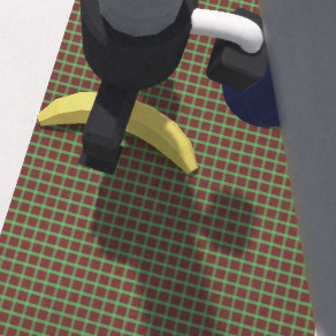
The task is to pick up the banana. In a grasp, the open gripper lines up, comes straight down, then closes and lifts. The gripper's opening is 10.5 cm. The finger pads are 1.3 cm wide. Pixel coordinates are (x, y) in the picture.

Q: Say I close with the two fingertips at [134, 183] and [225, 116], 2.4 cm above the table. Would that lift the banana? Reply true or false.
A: false
